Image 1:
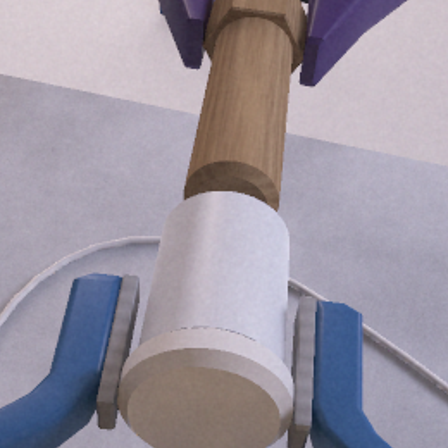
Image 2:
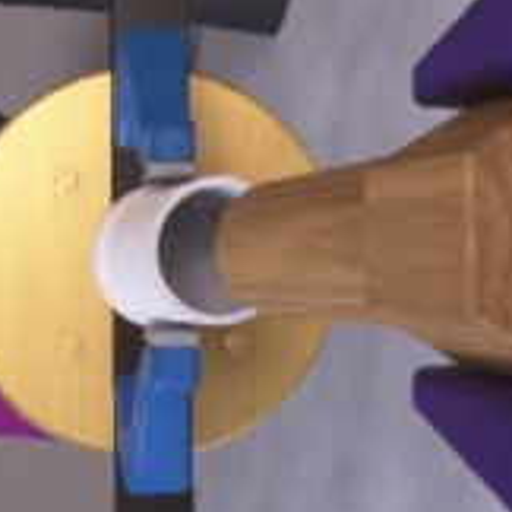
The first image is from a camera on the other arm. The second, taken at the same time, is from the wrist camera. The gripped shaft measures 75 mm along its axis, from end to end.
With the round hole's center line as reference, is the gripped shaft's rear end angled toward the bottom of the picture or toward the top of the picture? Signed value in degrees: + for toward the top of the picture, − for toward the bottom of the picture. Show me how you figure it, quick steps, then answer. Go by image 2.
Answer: Tip at x=273, y=247
50 mm back along its center line: x=442, y=240
If it were straight, that would be at x=449, y=231
The difference has a component of 8.3 px toward the bottom of the picture
At about 10.49 px/mm, that's 8.3 / 10.49 = 0.8 mm
Its rear end leans asin(0.8 / 50) = 1° that way, so its tip points toward the top of the picture
=> -1
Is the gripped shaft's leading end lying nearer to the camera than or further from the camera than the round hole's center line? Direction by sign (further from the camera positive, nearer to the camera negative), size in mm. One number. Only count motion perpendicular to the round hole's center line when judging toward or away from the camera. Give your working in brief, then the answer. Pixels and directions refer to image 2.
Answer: Image 2: tip at x=273, y=247, round hole at x=219, y=250
Image 1: tip at x=230, y=206, round hole at x=225, y=241
Let g be the gap along the axis, d the offset away from image 2's camera, and s the offset downward in image 2
s ≈ 0.3 mm
In image 2 it looks 7.4 mm out along the axis: 0.29 g + 0.96 d = 7.4
In image 1 it looks 6.5 mm out along the axis: 0.66 g - 0.74 d - 0.06 s = 6.5
Solving: g = 13.8 mm, d = 3.5 mm
=> 3.5
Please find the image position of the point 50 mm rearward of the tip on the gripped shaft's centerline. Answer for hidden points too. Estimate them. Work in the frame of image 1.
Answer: x=251, y=64
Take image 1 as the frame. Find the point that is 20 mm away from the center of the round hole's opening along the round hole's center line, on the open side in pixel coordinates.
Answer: x=234, y=170
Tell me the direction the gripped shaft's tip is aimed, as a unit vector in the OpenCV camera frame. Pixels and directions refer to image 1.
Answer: [-0.07, 0.65, -0.75]
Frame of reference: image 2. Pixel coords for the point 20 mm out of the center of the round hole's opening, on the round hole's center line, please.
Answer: x=264, y=246
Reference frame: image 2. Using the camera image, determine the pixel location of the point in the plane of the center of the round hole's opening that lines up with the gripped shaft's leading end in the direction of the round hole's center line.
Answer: x=242, y=250
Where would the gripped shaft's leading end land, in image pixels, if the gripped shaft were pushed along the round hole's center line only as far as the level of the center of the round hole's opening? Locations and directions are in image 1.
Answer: x=223, y=256
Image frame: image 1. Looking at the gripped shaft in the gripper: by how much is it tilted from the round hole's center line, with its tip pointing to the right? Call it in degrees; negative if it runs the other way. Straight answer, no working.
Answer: -1
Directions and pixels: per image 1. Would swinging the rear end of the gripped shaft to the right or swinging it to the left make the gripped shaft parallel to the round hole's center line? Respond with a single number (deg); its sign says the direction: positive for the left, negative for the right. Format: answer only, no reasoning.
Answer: 1
